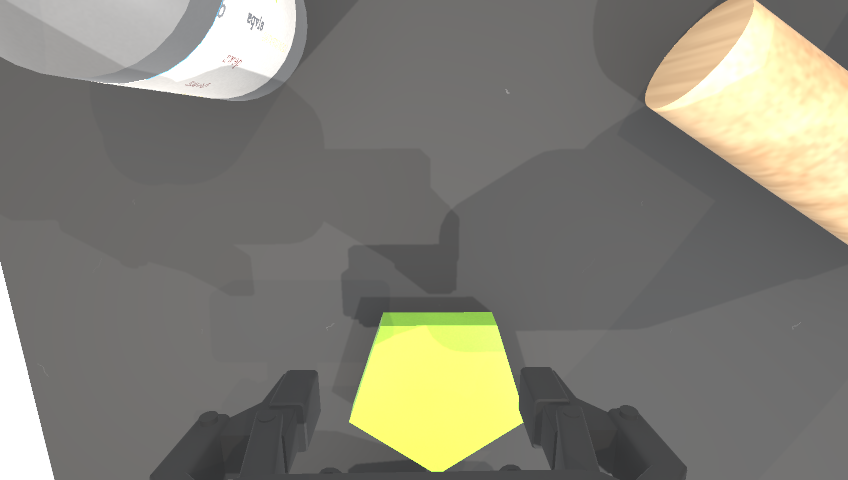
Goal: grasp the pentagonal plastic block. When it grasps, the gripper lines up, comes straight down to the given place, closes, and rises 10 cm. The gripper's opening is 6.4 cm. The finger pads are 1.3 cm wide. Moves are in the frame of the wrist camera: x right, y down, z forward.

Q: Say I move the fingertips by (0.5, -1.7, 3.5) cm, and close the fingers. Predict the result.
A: It's held firmly, and lifts cleanly.

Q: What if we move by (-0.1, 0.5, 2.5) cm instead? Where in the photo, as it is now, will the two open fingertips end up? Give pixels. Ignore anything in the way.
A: (332, 380) and (502, 378)

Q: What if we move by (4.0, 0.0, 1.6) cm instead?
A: (441, 376) and (620, 374)
